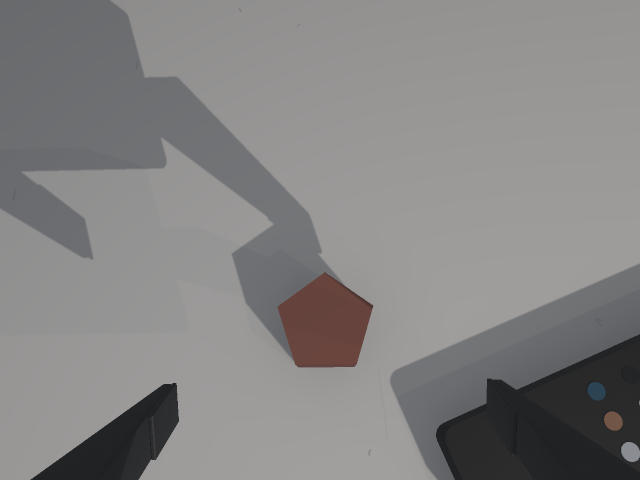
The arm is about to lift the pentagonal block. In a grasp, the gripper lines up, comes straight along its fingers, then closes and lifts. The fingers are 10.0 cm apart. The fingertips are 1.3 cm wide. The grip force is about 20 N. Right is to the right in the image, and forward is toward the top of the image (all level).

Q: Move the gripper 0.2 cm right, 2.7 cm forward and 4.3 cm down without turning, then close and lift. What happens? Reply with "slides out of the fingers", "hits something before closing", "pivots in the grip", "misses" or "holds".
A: holds

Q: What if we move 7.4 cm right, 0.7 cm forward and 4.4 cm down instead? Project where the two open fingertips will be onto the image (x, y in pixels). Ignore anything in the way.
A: [390, 382] and [634, 378]

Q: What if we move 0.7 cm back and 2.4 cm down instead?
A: [196, 420] and [468, 416]

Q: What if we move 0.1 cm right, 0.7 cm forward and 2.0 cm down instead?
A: [199, 380] and [471, 376]
